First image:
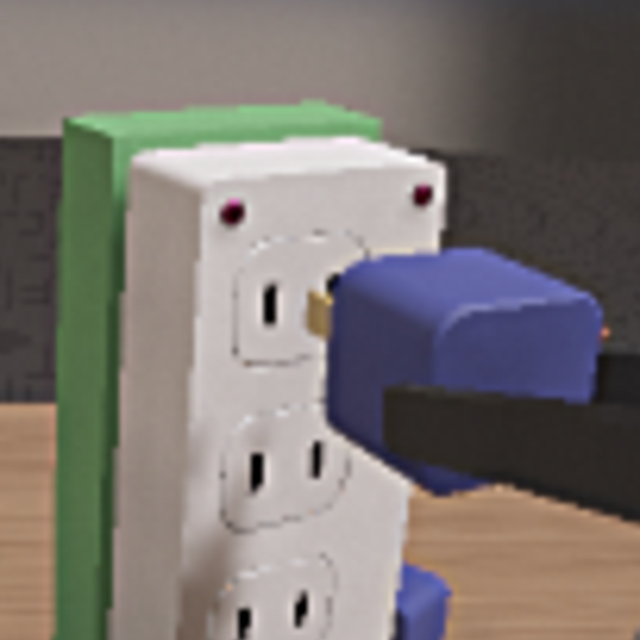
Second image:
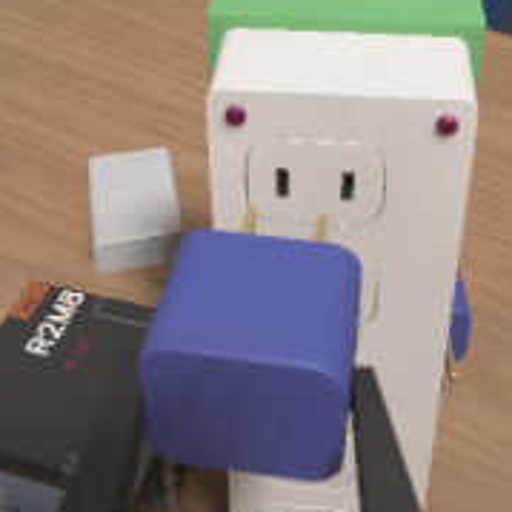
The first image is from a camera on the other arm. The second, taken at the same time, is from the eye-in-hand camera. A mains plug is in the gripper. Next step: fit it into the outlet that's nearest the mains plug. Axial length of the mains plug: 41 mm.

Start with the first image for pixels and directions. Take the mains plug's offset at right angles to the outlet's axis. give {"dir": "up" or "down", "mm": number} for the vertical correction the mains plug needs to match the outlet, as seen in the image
{"dir": "down", "mm": 2.1}
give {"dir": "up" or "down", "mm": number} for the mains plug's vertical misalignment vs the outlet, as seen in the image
{"dir": "up", "mm": 2.1}
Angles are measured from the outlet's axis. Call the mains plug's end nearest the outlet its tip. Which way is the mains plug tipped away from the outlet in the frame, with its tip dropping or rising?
rising
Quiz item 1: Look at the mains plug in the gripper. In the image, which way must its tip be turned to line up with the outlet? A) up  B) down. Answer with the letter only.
B
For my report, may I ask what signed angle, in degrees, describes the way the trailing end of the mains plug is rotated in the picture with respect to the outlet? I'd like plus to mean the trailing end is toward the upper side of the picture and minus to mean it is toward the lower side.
-2°
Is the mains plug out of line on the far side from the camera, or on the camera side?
On the camera side, 5.6 mm.
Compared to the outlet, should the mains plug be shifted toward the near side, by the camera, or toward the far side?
Toward the far side, 5.6 mm.
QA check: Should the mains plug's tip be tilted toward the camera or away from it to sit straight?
The tip should be tilted 4° toward the camera.
